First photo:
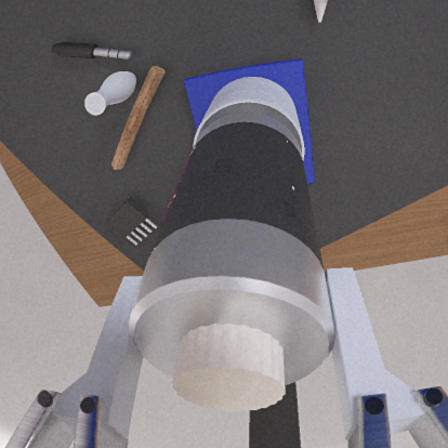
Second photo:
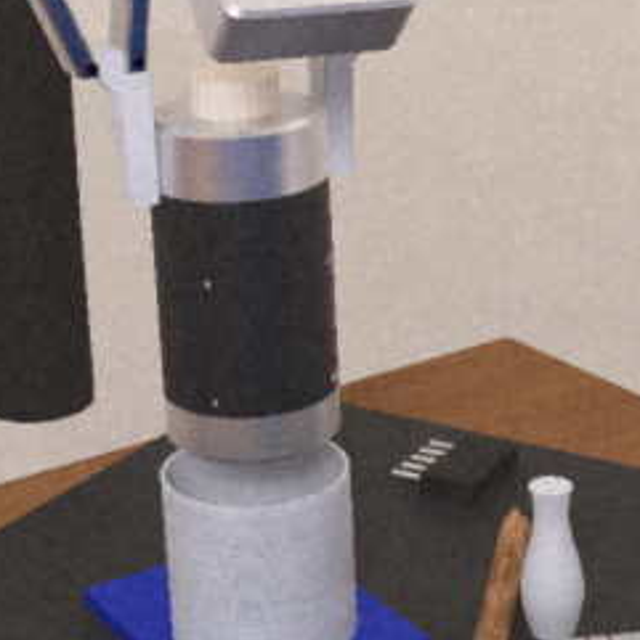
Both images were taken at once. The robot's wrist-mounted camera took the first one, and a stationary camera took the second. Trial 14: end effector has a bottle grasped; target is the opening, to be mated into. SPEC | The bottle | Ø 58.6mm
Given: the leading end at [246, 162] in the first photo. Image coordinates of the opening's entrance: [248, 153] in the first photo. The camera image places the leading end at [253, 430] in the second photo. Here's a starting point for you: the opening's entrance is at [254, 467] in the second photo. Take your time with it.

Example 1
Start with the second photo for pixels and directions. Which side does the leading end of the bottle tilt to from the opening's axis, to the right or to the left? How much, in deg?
0°
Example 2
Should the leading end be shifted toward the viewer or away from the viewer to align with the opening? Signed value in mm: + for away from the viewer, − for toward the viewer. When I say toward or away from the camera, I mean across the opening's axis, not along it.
1
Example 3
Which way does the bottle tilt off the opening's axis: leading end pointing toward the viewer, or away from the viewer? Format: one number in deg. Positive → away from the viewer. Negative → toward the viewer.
0
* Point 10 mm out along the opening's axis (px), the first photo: [247, 161]
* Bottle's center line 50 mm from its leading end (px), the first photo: [240, 218]
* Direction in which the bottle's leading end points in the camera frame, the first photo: [-0.05, -0.69, 0.73]
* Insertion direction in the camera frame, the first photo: [-0.05, -0.69, 0.72]
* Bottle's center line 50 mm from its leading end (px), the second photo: [245, 290]
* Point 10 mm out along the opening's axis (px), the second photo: [253, 440]
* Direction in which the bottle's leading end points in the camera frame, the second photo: [0.05, 0.96, 0.28]
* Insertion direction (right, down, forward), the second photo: [0.05, 0.96, 0.28]
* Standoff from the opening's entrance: 14 mm
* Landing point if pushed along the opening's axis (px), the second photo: [256, 468]
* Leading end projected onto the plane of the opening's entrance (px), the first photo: [248, 151]
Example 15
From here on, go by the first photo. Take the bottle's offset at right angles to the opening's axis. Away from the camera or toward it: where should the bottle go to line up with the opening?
Away from it
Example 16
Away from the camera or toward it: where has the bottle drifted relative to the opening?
Toward it
